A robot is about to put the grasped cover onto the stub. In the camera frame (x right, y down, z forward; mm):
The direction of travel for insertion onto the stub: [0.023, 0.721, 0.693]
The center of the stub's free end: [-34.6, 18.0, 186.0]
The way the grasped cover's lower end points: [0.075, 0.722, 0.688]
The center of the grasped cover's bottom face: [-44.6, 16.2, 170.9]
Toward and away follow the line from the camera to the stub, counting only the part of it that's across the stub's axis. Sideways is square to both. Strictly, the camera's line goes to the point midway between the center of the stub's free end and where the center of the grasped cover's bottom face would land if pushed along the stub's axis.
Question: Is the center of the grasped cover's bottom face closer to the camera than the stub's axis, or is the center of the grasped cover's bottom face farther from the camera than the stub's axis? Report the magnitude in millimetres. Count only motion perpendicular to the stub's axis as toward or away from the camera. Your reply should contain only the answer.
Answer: 5.7 mm closer
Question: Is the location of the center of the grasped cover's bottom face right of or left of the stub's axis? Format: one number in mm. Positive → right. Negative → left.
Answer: -12.4
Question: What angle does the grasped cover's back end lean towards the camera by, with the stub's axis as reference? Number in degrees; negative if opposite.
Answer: -1.2
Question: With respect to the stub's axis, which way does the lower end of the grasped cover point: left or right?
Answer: Right
